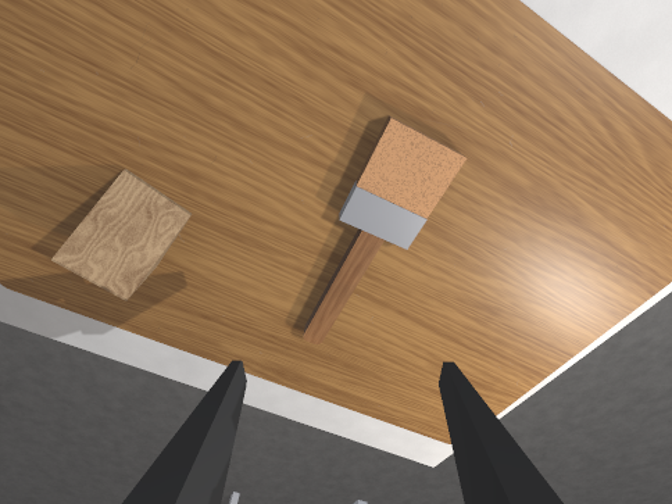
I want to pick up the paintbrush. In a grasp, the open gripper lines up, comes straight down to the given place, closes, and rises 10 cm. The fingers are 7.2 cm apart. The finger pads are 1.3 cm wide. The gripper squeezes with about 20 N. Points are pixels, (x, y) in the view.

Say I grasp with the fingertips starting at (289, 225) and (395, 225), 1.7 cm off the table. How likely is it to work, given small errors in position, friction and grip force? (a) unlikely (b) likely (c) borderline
a
